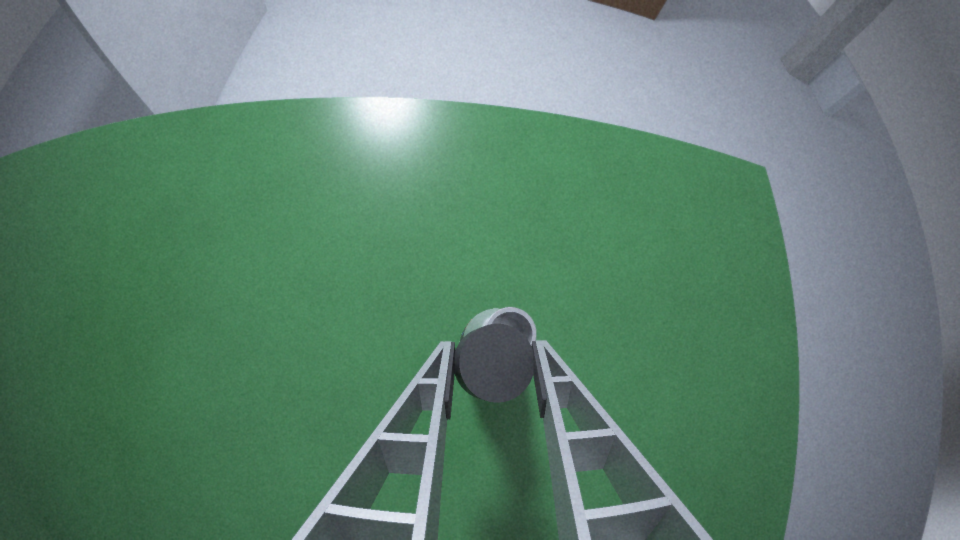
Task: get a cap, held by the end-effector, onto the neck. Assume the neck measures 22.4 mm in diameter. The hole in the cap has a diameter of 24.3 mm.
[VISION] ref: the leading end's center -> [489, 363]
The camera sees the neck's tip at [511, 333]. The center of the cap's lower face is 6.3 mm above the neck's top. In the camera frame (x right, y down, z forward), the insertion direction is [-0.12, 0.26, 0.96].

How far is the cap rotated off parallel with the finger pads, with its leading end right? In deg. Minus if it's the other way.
-17

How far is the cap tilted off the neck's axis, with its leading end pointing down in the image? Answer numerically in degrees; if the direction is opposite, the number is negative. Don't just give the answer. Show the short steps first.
Leading end at [489, 363]
10 mm back along its center line: [497, 363]
If it were straight, that would be at [493, 363]
The difference has a component of 0.1 px up in the image
At about 2.72 px/mm, that's 0.1 / 2.72 = 0.0 mm
Its back end leans asin(0.0 / 10) = 0° that way
So: 0

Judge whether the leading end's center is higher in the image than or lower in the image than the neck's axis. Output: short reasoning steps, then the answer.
Leading end at [489, 363], neck at [511, 333]
Gap along the axis ≈ 6.3 mm
Pushed straight on, it lands at [487, 363]
Its miss has a component of 30.2 px down in the image
Scale that way ≈ 2.41 px/mm
Offset = 30.2 / 2.41 = 12.5 mm
So: lower

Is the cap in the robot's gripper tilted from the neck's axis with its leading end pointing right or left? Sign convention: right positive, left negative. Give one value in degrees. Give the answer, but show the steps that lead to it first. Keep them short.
Leading end at [489, 363]
10 mm back along its center line: [497, 363]
If it were straight, that would be at [493, 363]
The difference has a component of 4.2 px right
At about 2.71 px/mm, that's 4.2 / 2.71 = 1.5 mm
Its back end leans asin(1.5 / 10) = 9° that way, so its leading end points left
So: -9

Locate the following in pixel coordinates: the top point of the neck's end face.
[510, 308]

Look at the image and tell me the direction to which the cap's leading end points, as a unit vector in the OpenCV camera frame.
[-0.28, 0.26, 0.93]

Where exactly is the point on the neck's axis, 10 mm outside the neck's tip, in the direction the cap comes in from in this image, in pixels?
[516, 330]

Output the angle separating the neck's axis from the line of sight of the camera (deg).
13°

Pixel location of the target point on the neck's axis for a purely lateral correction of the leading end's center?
[514, 331]
